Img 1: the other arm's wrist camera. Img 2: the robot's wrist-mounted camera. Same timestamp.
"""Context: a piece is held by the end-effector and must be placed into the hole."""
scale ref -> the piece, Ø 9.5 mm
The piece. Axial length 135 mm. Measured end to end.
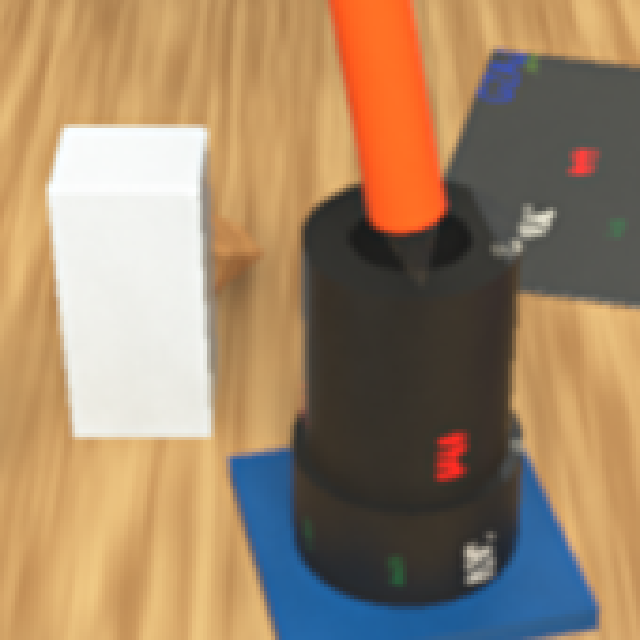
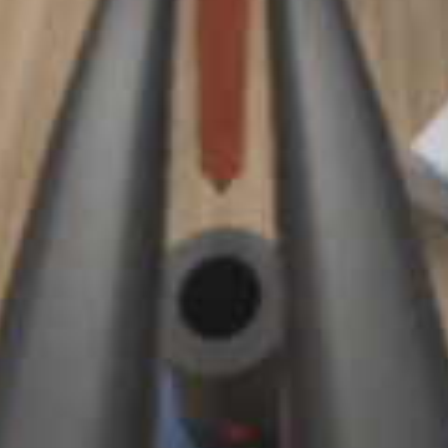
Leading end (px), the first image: [420, 283]
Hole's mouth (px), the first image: [411, 235]
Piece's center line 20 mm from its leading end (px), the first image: [396, 150]
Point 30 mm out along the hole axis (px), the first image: [414, 37]
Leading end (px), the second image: [221, 193]
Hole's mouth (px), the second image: [219, 296]
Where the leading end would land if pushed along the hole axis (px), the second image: [225, 207]
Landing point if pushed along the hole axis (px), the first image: [419, 318]
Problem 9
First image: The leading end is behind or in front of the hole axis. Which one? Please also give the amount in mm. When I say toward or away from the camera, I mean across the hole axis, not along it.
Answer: In front, 18.9 mm
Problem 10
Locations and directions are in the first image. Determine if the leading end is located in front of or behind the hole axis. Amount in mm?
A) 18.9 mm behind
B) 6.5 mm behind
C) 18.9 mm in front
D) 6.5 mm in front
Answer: C
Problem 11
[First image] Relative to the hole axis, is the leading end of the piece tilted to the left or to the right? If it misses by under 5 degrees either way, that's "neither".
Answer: Right
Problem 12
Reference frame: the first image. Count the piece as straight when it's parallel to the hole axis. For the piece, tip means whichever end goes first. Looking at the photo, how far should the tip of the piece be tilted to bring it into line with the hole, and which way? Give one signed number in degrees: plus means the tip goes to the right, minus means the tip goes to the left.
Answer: -9°
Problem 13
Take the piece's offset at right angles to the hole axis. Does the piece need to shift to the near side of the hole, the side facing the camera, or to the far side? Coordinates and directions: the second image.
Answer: near
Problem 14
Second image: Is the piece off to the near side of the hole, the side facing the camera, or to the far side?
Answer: far
